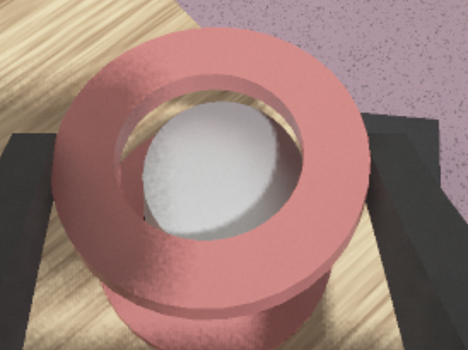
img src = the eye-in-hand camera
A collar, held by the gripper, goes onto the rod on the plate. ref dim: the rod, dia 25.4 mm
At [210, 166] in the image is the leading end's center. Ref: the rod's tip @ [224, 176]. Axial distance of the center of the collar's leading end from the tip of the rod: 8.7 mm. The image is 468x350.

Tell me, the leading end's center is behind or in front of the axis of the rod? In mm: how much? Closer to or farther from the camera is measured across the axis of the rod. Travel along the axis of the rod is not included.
In front, 2.1 mm
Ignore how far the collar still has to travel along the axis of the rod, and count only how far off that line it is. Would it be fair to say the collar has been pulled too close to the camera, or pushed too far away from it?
pulled
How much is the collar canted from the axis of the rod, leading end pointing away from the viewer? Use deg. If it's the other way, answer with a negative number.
-8
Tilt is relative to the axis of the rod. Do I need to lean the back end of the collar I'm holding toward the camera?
Yes.
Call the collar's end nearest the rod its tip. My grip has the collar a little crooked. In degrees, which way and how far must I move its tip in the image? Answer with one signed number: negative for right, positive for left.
9°
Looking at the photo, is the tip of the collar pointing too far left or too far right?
It's pointing too far right.
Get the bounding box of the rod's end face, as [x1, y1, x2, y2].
[143, 101, 305, 257]
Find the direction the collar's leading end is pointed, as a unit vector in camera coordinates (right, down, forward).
[0.09, 0.63, 0.77]
